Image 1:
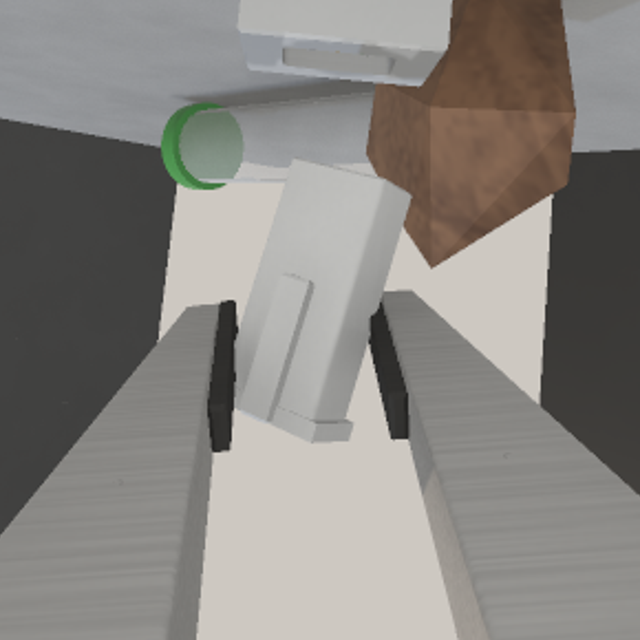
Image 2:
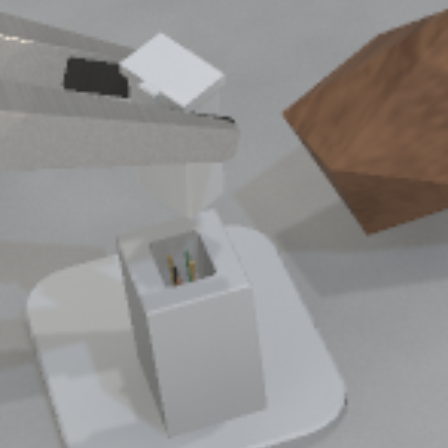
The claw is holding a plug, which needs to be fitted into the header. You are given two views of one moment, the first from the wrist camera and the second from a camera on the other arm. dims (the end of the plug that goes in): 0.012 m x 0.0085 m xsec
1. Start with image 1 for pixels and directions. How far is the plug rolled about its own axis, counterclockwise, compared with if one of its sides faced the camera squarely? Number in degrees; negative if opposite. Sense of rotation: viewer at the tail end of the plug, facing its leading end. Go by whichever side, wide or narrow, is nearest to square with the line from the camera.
28
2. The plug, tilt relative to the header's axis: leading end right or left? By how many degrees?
Right, 12°
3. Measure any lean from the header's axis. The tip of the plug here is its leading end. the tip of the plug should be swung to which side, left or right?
left
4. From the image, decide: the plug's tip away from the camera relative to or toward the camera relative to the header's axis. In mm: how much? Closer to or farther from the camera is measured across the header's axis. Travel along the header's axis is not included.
Away, 2.5 mm
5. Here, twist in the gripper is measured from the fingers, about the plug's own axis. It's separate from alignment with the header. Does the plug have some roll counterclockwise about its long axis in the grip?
Yes
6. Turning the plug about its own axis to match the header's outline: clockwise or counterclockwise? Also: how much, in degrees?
Clockwise, 30°
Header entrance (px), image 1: (337, 62)
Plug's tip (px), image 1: (352, 175)
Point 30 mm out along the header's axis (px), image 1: (310, 333)
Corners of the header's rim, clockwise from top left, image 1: (281, 46), (397, 57), (388, 76), (283, 65)
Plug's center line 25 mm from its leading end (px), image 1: (286, 392)
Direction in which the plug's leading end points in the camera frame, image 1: [0.30, -0.95, 0.12]
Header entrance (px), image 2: (182, 258)
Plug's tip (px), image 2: (182, 187)
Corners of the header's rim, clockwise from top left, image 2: (146, 243), (197, 229), (217, 274), (166, 289)
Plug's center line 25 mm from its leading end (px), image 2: (173, 82)
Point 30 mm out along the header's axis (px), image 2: (159, 114)
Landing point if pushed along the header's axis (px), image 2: (190, 243)
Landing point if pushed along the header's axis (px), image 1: (362, 69)
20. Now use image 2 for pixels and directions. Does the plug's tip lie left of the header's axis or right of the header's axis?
Right
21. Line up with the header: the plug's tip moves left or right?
Left
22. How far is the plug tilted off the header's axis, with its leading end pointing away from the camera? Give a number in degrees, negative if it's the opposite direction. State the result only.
11
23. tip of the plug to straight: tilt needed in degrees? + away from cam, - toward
-11°
